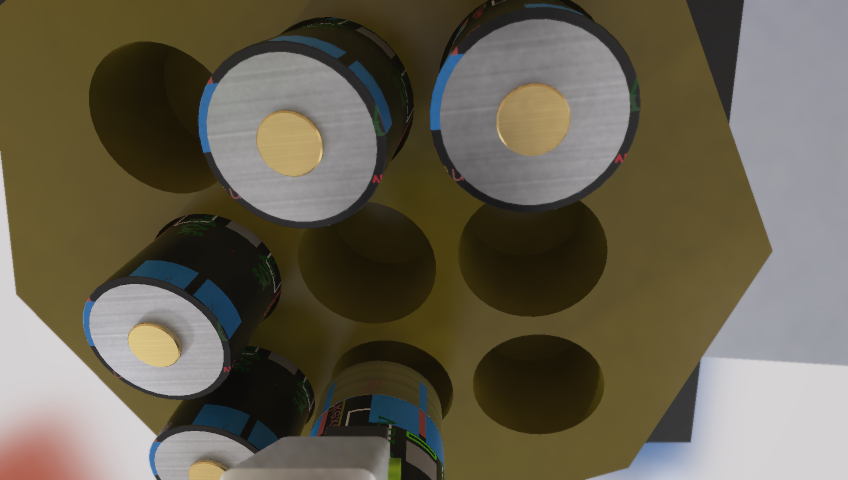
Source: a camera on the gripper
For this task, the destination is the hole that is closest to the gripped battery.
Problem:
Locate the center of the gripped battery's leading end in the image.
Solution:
(380, 413)

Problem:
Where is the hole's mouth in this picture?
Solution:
(391, 390)

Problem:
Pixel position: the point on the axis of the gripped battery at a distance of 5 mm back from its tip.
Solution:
(378, 425)

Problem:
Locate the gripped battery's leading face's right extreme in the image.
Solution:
(439, 424)

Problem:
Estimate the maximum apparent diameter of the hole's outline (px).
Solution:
124 px

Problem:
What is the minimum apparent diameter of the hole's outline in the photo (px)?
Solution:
93 px

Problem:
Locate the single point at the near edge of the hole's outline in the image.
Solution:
(402, 342)

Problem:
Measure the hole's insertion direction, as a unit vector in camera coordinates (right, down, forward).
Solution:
[0.11, -0.45, 0.88]

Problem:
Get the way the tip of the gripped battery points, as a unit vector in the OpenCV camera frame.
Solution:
[0.00, -0.33, 0.94]

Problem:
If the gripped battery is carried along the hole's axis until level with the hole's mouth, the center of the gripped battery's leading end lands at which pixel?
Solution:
(385, 390)

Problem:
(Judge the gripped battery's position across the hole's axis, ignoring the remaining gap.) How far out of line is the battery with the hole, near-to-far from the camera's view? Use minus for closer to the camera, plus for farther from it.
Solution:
+0.6 mm

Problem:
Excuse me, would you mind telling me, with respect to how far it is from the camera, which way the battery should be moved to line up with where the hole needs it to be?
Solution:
Nearer the camera

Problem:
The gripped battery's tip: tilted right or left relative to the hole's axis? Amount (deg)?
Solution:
left, 4°

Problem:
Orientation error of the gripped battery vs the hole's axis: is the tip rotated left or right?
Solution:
left

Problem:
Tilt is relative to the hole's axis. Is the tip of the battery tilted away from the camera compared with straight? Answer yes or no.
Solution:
yes

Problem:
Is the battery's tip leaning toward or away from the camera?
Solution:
It's leaning away from the camera.

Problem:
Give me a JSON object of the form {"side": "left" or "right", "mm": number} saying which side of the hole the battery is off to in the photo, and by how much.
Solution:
{"side": "left", "mm": 1.5}
